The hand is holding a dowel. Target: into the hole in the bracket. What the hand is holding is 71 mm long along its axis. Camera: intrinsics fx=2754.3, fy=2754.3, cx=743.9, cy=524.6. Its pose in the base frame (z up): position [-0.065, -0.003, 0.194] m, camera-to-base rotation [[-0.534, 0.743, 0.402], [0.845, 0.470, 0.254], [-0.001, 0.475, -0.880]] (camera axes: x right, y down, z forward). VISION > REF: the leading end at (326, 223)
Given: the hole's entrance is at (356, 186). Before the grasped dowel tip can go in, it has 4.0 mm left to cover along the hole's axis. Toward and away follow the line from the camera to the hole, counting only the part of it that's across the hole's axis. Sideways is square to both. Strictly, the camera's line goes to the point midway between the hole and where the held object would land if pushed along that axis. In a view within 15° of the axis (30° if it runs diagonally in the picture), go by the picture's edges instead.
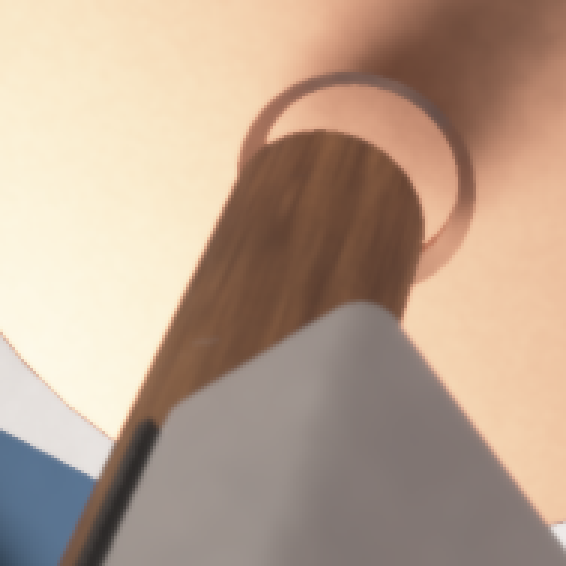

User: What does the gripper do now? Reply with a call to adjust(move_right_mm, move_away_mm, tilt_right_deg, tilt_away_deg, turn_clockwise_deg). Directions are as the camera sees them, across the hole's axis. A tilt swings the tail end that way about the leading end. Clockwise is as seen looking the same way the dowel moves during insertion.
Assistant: adjust(1.0, -1.4, 0, 1, 0)
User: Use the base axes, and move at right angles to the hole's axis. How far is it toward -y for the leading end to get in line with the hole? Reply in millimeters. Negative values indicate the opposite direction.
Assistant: -0.7
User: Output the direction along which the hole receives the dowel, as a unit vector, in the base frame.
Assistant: [0.00, 0.00, -1.00]
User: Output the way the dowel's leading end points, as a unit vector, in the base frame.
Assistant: [0.01, 0.00, -1.00]
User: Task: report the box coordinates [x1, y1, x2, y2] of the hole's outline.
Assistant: [256, 91, 455, 278]
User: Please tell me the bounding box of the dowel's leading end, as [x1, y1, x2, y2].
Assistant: [227, 129, 424, 313]
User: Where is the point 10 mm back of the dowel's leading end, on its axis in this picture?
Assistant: (303, 285)
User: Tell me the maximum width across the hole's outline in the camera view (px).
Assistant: 202
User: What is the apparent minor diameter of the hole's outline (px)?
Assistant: 183
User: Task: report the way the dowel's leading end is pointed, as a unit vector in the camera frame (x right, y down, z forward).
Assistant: [0.00, -0.47, 0.88]
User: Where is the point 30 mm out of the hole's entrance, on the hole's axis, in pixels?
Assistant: (287, 389)
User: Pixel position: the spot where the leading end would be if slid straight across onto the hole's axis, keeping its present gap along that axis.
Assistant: (348, 210)
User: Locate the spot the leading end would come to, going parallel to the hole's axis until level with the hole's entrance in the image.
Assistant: (334, 199)
